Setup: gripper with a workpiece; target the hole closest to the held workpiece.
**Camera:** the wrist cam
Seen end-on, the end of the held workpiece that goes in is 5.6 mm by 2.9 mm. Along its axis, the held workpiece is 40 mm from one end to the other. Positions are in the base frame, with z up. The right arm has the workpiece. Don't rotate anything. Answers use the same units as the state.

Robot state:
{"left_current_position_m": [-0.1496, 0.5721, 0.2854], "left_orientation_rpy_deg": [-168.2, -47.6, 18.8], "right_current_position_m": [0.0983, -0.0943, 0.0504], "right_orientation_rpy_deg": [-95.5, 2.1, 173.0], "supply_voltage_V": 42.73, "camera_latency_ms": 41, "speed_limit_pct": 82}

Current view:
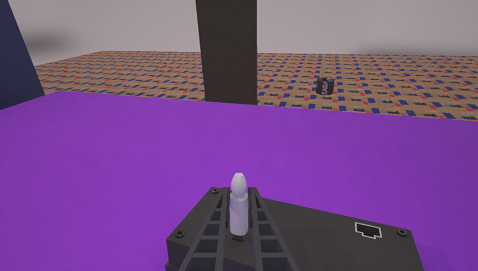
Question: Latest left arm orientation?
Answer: [-168.2, -47.6, 18.8]
